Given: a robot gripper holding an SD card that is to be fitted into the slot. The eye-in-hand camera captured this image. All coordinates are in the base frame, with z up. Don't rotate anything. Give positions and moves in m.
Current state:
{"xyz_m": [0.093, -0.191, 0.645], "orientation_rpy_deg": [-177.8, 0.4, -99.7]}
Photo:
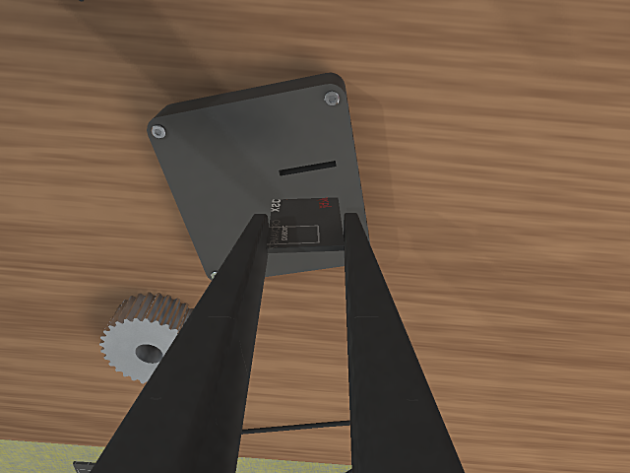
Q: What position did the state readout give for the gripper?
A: [0.093, -0.191, 0.645]
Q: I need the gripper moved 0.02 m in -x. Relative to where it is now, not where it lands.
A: [-0.020, 0.000, 0.000]
